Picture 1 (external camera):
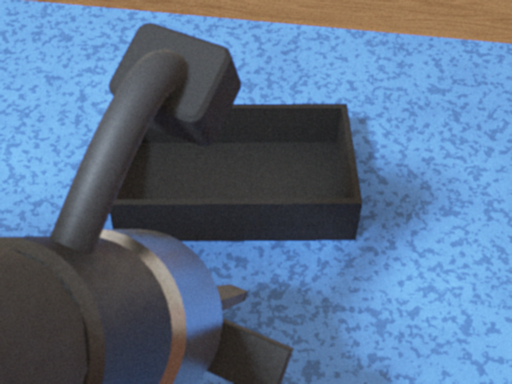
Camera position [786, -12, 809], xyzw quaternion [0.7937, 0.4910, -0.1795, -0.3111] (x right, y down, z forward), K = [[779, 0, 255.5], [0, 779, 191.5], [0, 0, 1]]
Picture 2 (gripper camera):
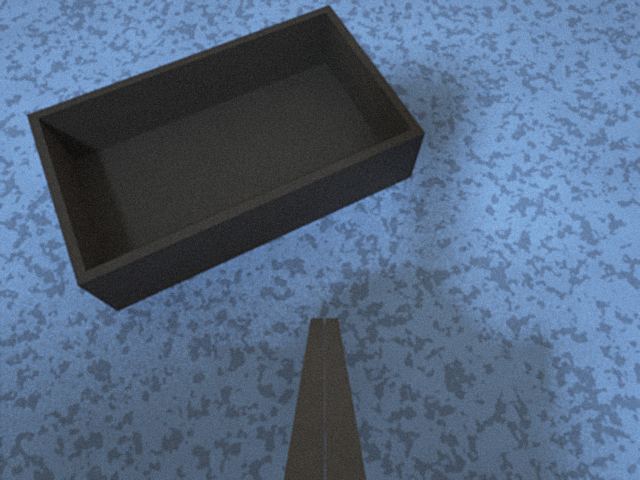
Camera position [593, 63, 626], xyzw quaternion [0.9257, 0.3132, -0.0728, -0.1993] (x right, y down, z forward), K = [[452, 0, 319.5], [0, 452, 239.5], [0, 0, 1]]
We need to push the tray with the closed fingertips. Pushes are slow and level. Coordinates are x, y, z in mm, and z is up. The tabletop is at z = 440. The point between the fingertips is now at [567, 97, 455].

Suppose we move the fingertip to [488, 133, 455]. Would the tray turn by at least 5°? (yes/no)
no

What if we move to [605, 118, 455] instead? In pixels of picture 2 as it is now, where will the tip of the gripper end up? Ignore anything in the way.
[439, 340]

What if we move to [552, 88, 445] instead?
[280, 325]

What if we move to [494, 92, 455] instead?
[177, 229]

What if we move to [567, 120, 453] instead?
[358, 281]

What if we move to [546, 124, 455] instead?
[324, 242]

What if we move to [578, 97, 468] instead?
[349, 332]

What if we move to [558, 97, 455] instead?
[306, 309]
